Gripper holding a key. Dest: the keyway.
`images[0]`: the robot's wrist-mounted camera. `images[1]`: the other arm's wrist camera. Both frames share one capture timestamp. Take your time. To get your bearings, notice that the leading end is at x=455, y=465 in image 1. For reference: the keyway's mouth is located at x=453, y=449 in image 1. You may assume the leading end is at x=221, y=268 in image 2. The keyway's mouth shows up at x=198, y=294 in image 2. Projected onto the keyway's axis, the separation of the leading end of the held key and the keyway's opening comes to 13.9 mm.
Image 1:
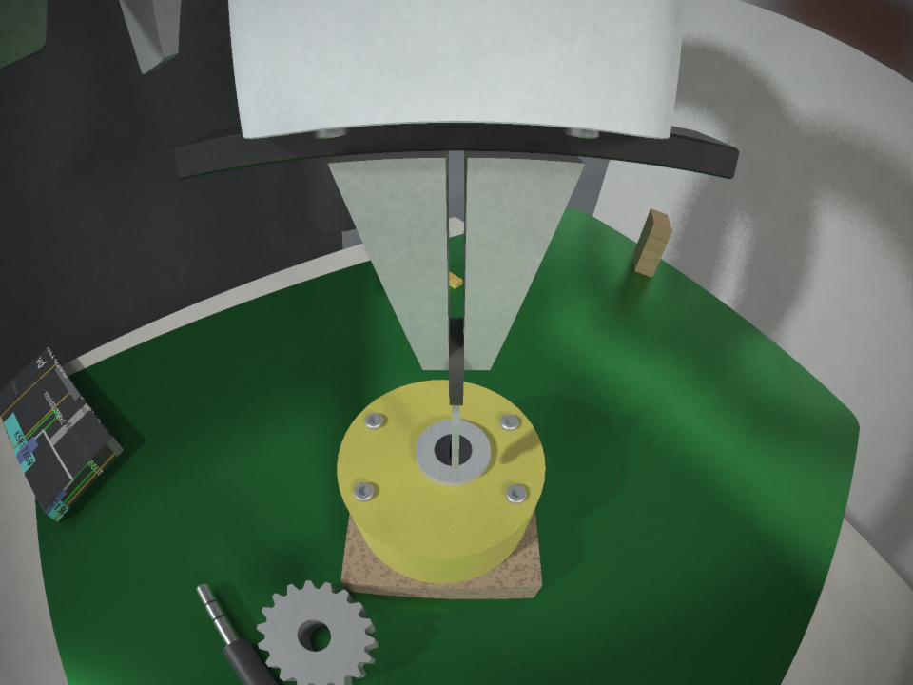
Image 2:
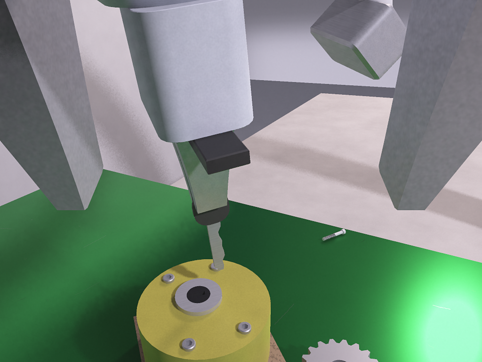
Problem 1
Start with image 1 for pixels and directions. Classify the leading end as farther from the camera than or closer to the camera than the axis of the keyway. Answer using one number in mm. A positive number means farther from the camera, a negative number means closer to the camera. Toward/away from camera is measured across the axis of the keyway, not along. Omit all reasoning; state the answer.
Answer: -14.1
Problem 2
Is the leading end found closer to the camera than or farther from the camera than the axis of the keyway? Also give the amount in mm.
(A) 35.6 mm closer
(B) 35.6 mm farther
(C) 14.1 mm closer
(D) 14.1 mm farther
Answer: C
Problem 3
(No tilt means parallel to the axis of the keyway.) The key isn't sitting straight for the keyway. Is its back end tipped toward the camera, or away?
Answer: Away
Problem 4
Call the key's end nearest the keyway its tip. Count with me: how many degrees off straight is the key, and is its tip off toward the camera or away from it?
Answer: 5 degrees, toward the camera.
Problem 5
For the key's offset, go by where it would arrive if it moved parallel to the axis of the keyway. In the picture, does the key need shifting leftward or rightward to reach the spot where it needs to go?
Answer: It needs shifting leftward.
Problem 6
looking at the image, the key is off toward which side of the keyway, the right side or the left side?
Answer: the right side
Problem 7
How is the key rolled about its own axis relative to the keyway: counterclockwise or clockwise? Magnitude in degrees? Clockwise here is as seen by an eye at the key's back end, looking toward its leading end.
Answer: 0°
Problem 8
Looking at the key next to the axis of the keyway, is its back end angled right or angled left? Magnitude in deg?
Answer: 0°
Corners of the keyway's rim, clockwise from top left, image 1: x=449, y=440, x=456, y=440, x=456, y=459, x=449, y=459
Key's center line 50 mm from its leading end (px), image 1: x=456, y=329
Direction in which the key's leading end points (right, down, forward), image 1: [-0.01, 0.78, 0.62]
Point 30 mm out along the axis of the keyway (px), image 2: x=194, y=251
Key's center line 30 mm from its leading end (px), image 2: x=213, y=225
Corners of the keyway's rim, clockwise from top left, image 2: x=191, y=294, x=204, y=291, x=205, y=294, x=192, y=297
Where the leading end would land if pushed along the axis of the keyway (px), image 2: x=222, y=287
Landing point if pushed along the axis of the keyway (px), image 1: x=454, y=485
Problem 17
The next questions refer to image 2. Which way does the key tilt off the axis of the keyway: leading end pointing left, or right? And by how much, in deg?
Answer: Right, 5°
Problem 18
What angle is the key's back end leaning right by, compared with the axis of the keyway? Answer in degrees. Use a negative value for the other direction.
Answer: -5
